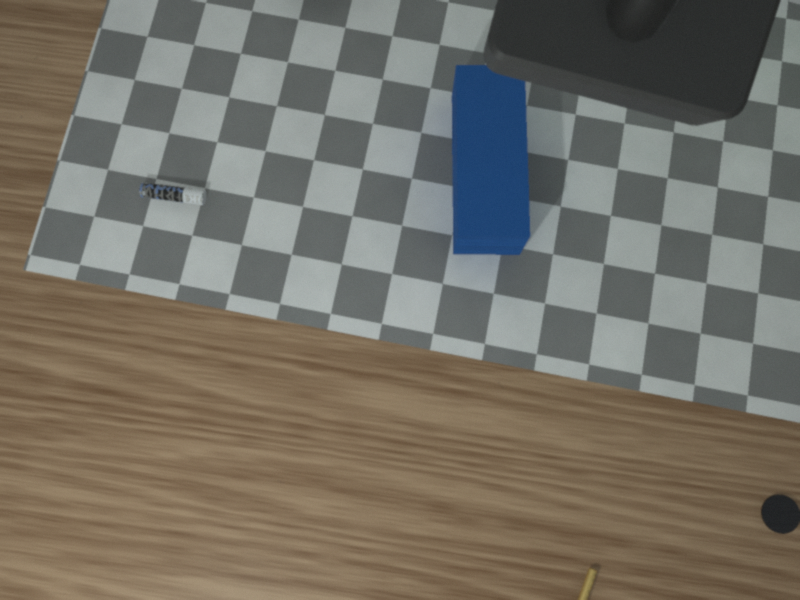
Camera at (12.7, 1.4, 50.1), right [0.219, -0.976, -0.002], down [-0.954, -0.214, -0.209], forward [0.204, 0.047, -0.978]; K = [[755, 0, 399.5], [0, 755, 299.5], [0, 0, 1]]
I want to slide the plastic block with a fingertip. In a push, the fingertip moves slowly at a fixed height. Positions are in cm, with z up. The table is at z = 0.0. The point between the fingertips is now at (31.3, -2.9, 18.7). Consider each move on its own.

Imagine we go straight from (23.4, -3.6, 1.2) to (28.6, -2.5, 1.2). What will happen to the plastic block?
It slides along with almost no turn.

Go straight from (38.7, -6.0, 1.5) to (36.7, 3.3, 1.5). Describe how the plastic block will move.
It slides, and turns counterclockwise by about 40° (seen from above).

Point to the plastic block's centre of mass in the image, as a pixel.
(488, 161)

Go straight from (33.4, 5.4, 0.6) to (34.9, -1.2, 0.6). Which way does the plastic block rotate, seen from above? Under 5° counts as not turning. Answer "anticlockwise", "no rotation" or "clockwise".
clockwise

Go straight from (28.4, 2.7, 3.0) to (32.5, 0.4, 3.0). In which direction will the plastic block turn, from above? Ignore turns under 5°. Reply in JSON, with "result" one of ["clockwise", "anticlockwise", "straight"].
{"result": "anticlockwise"}

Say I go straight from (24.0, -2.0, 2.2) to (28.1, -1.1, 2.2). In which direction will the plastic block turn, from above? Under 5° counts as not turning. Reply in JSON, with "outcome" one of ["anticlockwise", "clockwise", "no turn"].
{"outcome": "no turn"}
